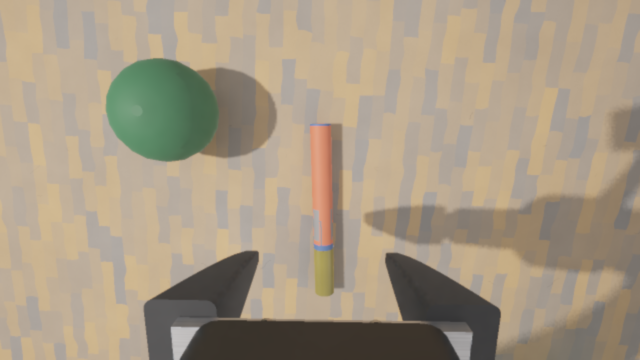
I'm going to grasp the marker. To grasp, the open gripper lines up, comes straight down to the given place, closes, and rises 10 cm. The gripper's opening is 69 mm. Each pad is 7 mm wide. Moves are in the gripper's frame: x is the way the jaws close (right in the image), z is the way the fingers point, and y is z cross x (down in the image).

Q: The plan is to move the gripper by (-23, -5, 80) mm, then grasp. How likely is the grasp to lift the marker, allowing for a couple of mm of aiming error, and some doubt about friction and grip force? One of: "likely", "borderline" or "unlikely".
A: borderline

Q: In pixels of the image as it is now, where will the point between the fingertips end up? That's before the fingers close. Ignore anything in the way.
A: (293, 206)
